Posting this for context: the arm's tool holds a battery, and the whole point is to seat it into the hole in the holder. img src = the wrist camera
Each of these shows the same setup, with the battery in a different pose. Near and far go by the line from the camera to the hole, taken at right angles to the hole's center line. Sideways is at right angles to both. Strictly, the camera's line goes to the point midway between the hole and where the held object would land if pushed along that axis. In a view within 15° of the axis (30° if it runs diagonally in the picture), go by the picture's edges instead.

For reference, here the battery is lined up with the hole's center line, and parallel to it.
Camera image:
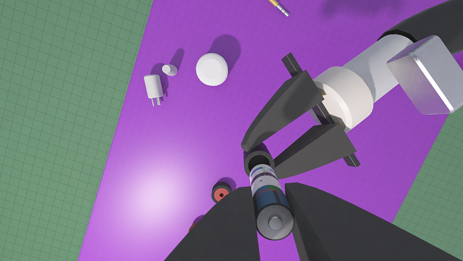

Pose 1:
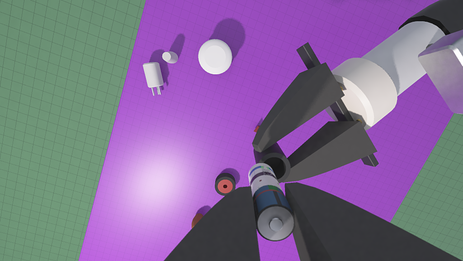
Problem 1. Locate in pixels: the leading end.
(260, 175)
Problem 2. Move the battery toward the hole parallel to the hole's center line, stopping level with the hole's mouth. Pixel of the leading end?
(259, 169)
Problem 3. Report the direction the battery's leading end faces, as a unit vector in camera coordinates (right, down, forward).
[-0.01, -0.15, 0.99]

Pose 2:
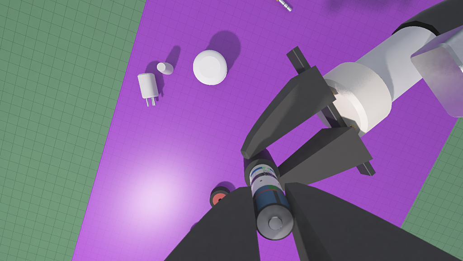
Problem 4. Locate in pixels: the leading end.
(262, 176)
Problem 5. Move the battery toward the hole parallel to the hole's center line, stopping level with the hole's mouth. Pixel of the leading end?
(262, 176)
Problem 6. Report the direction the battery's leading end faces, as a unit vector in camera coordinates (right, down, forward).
[0.01, -0.12, 0.99]

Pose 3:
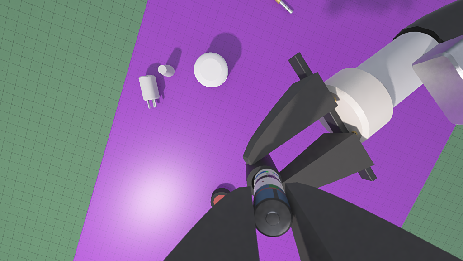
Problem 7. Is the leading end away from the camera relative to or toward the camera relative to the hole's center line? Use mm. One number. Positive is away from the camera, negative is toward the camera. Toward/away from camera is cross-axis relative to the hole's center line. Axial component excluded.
-1
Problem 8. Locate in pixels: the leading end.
(267, 181)
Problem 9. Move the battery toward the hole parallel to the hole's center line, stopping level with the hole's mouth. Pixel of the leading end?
(266, 180)
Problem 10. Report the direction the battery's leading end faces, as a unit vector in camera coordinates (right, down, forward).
[0.08, -0.04, 1.00]

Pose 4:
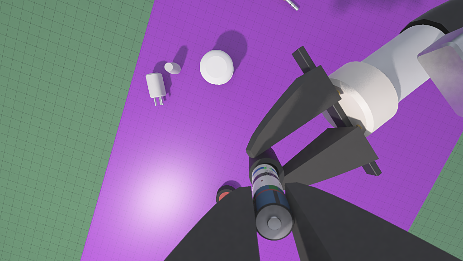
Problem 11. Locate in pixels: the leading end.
(264, 176)
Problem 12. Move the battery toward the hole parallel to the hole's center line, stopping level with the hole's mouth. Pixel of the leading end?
(264, 175)
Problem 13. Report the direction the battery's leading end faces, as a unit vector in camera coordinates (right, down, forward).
[0.04, -0.13, 0.99]

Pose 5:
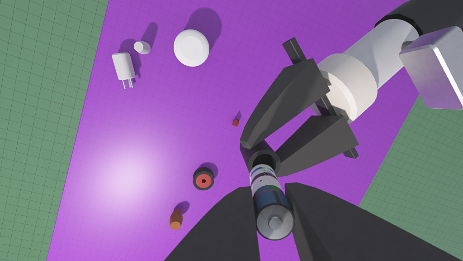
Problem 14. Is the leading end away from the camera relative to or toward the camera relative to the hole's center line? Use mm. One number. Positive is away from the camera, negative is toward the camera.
1
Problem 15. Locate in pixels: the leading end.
(262, 176)
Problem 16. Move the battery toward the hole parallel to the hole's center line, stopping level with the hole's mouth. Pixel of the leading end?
(259, 170)
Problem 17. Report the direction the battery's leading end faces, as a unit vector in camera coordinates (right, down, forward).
[0.01, -0.12, 0.99]

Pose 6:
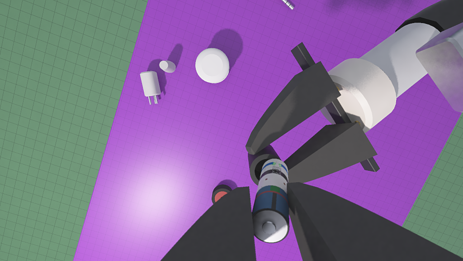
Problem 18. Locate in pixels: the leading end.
(274, 170)
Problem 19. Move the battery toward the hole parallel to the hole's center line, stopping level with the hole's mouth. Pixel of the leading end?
(274, 169)
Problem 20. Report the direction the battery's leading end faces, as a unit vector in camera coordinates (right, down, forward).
[0.19, -0.23, 0.96]

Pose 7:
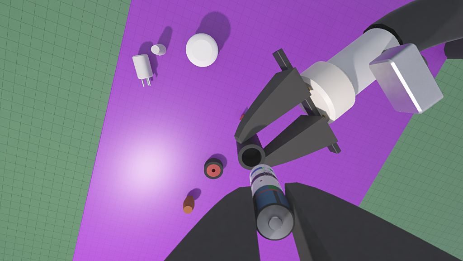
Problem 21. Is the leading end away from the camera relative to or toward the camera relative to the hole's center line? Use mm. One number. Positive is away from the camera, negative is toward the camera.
-4
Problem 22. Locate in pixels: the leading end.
(262, 176)
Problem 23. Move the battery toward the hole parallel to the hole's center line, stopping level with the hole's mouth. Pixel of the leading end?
(254, 152)
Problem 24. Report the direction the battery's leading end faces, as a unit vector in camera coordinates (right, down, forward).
[0.01, -0.12, 0.99]
